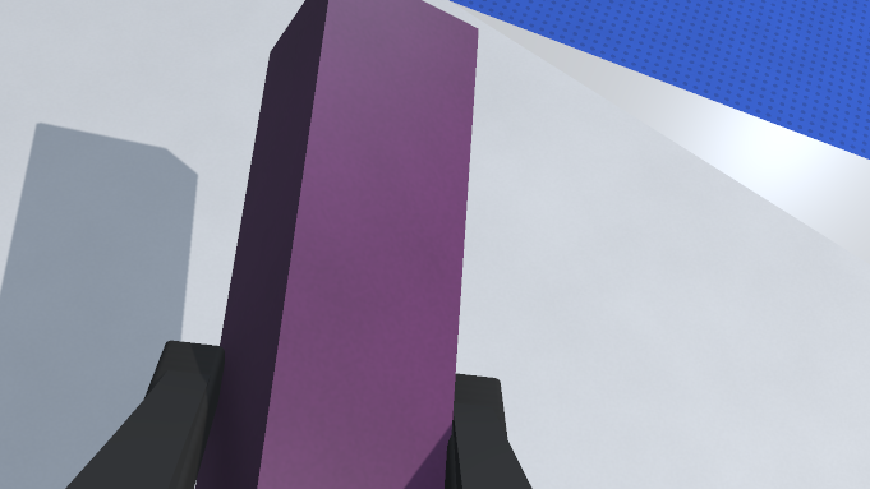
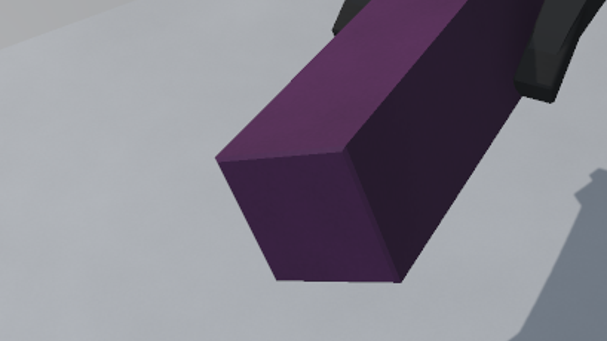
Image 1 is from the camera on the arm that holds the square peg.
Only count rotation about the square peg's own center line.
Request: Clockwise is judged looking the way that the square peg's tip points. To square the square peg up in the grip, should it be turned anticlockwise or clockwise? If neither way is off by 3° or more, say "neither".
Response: Anticlockwise
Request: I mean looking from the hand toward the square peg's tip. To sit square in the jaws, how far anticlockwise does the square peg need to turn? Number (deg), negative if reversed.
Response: +24
